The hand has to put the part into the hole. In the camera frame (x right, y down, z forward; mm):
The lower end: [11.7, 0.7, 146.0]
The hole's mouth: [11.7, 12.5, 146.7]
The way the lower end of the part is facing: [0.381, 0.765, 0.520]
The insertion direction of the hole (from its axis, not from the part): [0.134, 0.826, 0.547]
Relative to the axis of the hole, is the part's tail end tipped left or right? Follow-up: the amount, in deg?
15 degrees left

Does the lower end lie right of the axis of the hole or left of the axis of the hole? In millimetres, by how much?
1.4 mm right

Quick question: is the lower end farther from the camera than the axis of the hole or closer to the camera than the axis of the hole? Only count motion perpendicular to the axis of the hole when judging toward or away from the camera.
farther

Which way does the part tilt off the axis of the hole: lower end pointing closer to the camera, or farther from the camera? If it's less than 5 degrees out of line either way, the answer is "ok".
ok
